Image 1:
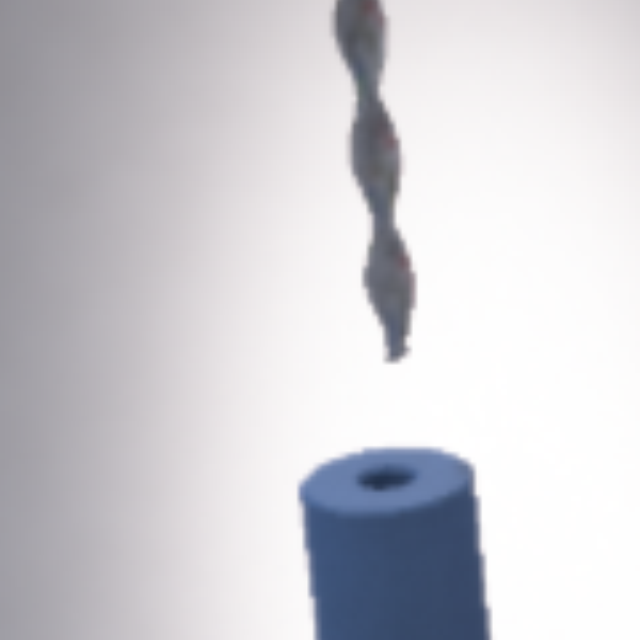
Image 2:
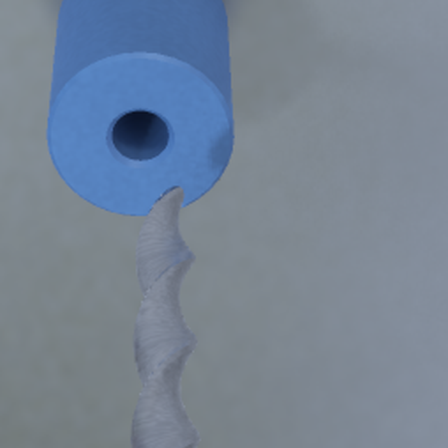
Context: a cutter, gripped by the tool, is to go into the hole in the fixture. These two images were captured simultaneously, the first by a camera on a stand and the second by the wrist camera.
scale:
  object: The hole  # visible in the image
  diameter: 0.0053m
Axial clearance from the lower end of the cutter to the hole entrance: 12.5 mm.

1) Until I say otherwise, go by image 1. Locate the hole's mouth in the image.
(387, 476)

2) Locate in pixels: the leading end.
(398, 355)

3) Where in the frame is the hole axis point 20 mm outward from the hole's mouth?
(367, 289)

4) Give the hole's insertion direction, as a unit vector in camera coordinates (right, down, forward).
[0.02, 0.93, 0.37]

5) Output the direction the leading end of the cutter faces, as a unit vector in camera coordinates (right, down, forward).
[0.04, 0.94, 0.32]

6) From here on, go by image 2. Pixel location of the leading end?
(165, 208)

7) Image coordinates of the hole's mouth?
(140, 138)

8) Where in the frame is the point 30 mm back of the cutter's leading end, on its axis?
(165, 405)

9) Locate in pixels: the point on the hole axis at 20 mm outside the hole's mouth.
(137, 257)

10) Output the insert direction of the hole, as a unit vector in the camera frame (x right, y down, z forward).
[0.00, -0.58, 0.81]

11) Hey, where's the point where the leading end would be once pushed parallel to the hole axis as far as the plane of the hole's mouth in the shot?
(165, 137)

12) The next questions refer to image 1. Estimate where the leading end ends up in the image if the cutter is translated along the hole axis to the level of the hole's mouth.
(410, 472)

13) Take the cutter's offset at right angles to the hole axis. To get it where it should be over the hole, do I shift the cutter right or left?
left

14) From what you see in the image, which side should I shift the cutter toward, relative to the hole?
The left

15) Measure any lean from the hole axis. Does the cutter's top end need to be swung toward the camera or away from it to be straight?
The top end needs to be swung toward the camera.

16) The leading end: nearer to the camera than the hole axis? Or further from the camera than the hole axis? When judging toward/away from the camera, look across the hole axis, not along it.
Further

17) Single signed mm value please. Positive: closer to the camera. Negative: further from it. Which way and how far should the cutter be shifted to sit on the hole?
0.7

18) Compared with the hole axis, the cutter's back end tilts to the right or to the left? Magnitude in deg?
Left, 1 degree
